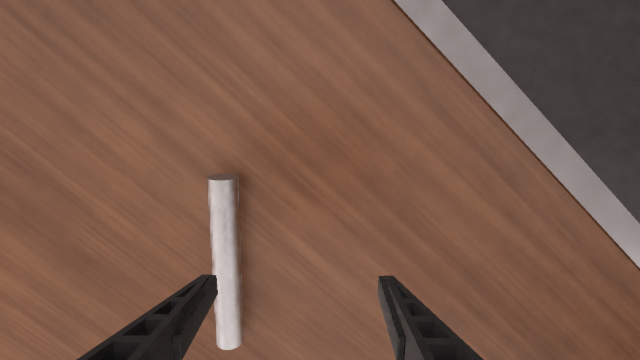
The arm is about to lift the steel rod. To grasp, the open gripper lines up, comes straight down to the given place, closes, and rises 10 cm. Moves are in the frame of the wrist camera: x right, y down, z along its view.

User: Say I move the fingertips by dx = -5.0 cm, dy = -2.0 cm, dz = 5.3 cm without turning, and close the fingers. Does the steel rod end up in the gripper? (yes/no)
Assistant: yes

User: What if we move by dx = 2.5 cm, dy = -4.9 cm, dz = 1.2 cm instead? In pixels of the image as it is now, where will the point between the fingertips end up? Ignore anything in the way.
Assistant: (355, 169)

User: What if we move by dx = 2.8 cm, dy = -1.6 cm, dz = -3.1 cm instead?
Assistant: (378, 266)

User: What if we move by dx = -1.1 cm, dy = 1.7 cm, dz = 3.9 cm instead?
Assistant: (281, 292)

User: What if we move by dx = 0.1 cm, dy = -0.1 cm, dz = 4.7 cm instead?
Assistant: (305, 256)

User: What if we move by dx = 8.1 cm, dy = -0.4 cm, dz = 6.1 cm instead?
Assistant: (437, 245)

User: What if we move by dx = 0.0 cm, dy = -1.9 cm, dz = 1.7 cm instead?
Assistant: (300, 232)

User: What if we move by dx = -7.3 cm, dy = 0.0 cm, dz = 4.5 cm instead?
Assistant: (173, 258)

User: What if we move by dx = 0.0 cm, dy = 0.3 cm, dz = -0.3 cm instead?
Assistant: (297, 294)
